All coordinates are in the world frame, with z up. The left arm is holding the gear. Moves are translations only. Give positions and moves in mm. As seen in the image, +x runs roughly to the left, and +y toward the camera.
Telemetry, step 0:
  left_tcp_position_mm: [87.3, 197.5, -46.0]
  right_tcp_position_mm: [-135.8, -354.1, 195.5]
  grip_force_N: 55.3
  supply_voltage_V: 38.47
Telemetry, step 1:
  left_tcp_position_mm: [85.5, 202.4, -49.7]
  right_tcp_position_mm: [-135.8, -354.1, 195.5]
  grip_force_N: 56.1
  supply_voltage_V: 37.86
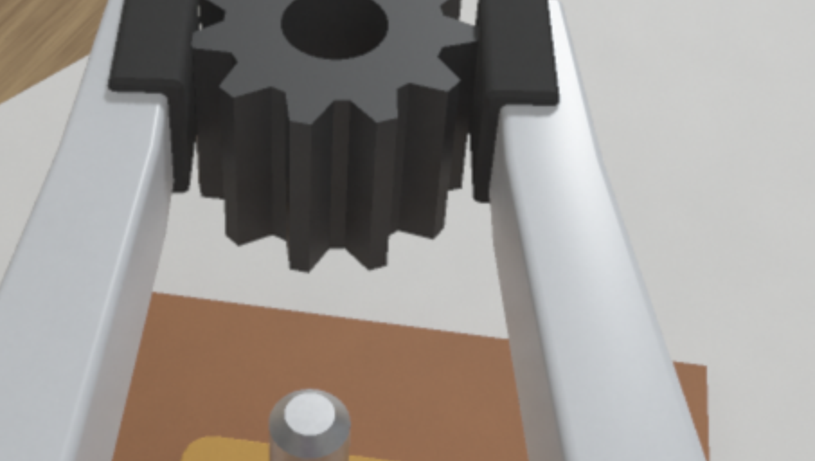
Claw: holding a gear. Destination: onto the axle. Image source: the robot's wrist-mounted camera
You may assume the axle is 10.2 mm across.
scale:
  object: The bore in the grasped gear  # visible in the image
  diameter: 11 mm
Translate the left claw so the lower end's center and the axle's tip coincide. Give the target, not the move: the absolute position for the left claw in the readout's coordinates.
[86.2, 210.1, -85.1]

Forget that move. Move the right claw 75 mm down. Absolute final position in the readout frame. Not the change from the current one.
[-135.8, -354.1, 120.5]
